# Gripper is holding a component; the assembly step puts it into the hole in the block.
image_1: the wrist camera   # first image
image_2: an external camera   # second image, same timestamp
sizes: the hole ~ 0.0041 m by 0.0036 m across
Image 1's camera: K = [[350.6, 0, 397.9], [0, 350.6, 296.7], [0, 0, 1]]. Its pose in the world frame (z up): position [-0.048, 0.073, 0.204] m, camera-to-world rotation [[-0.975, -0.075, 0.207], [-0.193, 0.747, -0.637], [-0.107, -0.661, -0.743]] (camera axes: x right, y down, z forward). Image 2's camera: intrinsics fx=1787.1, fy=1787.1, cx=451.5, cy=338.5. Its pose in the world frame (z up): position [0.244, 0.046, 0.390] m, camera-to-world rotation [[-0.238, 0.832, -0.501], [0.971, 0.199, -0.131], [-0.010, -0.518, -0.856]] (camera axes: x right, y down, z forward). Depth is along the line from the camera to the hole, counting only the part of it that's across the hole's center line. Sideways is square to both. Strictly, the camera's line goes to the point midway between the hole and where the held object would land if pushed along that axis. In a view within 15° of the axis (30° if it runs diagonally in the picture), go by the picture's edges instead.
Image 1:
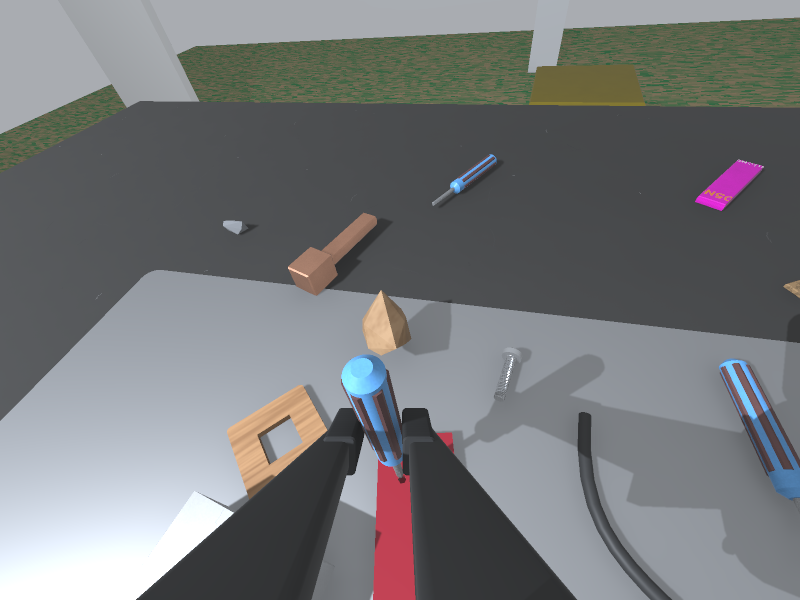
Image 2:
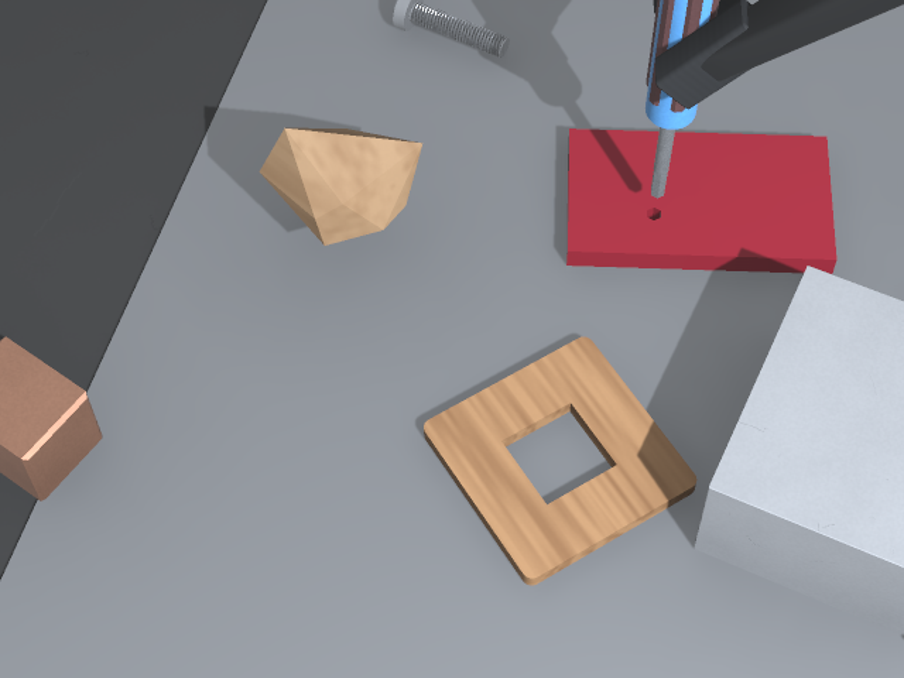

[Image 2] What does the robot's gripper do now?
It's lined up and straight, so guide it straight in.
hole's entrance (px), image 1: (402,479)
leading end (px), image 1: (399,473)
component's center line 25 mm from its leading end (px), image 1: (393,456)
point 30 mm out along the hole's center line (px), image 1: (395,459)
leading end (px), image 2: (657,192)
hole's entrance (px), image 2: (653,213)
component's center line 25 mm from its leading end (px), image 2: (667,130)
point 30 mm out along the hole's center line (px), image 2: (664,141)
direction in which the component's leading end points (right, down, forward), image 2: [0.00, 0.52, 0.85]
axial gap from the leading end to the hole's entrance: 9.3 mm
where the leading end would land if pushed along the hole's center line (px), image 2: (653,214)
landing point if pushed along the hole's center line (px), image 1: (401,479)

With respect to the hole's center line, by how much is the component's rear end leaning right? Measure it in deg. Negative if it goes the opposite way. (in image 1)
0

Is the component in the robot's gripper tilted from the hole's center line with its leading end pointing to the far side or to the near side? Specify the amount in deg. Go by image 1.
0°
